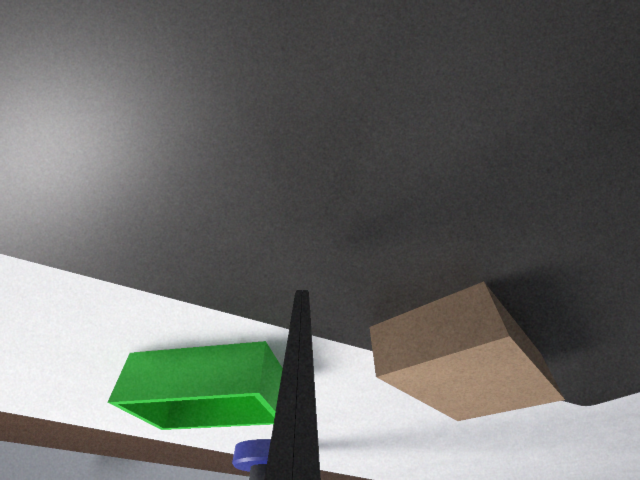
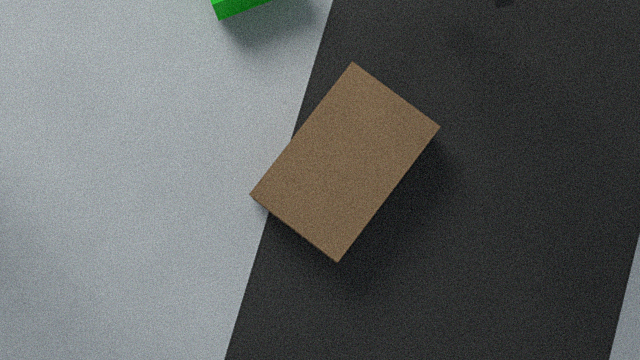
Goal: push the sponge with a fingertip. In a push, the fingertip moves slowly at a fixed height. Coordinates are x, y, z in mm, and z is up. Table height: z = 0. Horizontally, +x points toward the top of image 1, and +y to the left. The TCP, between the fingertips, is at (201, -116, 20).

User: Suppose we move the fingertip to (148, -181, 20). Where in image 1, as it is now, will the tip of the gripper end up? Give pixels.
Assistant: (430, 352)

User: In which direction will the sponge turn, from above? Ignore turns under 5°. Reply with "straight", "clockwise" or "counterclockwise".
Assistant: straight

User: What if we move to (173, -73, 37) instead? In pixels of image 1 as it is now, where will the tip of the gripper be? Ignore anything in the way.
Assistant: (202, 363)

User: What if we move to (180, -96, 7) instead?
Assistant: (262, 295)

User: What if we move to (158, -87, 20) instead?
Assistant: (246, 342)
